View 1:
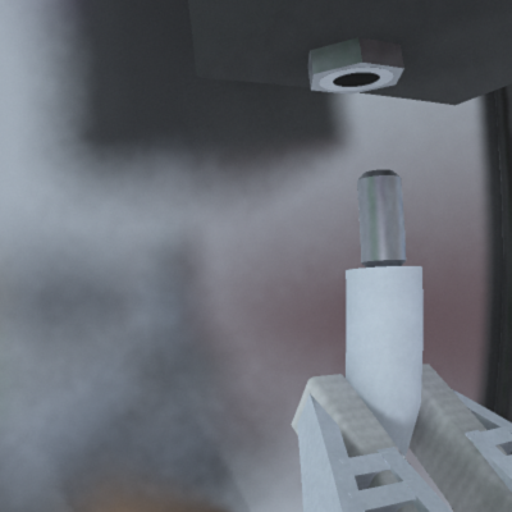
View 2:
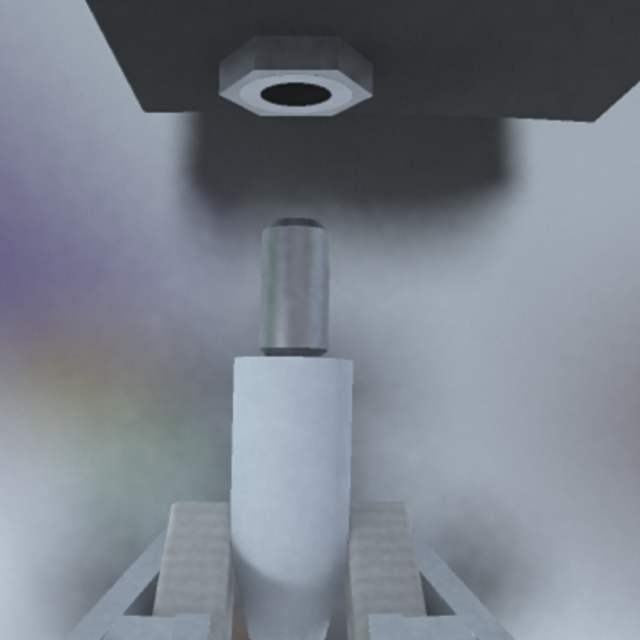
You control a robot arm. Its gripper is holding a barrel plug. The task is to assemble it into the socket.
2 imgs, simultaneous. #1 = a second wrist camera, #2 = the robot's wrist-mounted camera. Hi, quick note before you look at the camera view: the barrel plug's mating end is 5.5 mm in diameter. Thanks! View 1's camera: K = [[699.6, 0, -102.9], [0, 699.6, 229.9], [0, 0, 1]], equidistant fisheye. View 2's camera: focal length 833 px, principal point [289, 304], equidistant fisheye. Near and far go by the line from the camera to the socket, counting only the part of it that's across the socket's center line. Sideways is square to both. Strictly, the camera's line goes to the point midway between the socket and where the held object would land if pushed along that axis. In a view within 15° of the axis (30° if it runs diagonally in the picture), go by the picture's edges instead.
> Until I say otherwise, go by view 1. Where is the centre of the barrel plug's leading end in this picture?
[378, 172]
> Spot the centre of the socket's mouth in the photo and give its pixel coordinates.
[356, 79]
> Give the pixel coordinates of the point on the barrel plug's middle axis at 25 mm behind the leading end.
[382, 393]
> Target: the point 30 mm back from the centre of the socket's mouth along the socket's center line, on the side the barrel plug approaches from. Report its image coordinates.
[373, 333]
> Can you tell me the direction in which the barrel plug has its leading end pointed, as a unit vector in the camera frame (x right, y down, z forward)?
[0.02, -0.99, 0.12]
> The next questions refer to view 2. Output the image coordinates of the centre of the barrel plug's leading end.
[296, 222]
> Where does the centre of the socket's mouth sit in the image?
[295, 94]
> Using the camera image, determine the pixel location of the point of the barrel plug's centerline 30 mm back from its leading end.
[288, 597]
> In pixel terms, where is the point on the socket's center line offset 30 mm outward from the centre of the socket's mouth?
[293, 449]
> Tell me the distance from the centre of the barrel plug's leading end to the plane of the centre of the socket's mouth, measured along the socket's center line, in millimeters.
12 mm
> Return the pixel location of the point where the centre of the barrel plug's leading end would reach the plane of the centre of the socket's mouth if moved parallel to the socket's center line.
[297, 85]
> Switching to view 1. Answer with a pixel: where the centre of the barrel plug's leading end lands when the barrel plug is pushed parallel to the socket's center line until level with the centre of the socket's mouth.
[366, 74]
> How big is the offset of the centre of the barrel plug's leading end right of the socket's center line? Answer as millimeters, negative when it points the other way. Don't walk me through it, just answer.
1
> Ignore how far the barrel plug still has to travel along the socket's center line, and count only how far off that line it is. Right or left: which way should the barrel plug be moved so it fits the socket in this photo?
left
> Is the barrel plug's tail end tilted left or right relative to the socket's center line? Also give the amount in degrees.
0 degrees
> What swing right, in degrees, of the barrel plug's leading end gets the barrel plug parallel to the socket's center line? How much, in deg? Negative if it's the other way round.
0
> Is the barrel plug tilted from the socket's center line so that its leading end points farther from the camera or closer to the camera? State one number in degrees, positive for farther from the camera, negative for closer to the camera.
1
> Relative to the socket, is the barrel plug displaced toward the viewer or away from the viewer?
Toward the viewer
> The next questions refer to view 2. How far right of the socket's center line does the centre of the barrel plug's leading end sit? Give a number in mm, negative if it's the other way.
0
